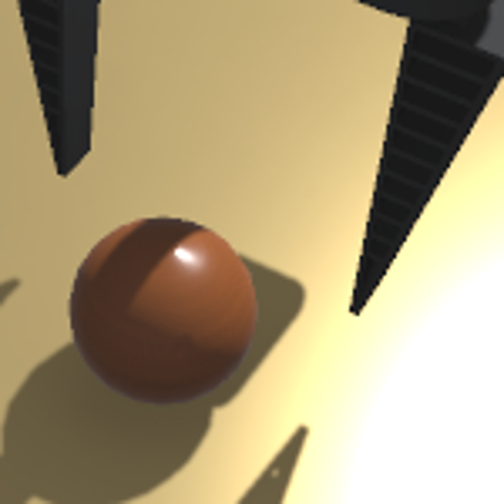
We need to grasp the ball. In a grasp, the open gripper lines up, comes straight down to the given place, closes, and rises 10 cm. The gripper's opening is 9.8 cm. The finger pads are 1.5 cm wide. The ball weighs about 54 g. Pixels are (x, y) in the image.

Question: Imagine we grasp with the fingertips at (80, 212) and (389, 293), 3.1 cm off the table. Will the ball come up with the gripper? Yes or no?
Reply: No
